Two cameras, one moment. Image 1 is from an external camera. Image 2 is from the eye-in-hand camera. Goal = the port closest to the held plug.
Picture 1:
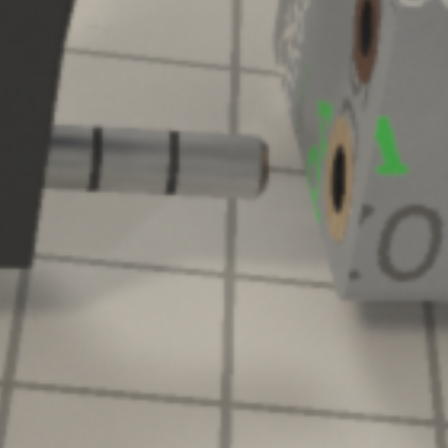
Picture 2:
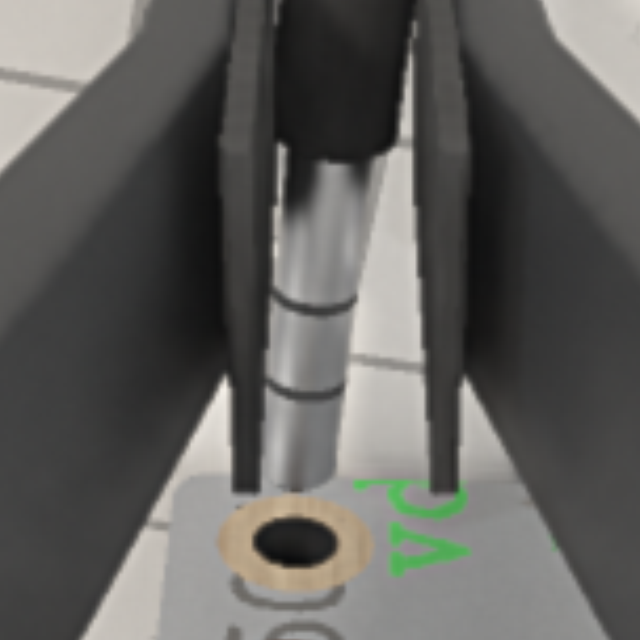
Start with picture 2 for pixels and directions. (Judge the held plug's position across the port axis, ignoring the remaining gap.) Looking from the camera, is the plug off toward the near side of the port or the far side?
Near side

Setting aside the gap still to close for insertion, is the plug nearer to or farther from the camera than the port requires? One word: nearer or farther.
nearer

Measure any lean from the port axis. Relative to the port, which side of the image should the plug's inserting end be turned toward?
Right

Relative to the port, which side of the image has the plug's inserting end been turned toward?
Left
